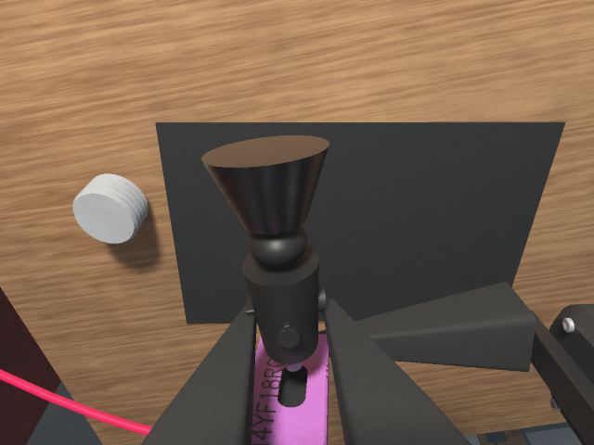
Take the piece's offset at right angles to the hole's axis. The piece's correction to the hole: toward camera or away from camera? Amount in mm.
Toward camera, 3.5 mm.

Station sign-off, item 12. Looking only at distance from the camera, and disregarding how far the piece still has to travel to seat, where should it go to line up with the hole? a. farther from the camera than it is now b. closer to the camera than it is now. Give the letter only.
b

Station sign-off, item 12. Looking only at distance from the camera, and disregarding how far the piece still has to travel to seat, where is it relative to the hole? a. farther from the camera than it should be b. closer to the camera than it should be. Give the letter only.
a

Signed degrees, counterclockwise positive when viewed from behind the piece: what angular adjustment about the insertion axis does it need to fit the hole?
-8.2

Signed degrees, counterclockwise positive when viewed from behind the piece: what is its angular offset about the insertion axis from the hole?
+8.2

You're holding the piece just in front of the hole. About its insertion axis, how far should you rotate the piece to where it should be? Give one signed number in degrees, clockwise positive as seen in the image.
+8.2°

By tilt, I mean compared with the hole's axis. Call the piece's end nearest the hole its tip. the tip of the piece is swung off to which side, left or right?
right

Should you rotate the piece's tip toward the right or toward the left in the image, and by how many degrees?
Toward the left, 3.8°
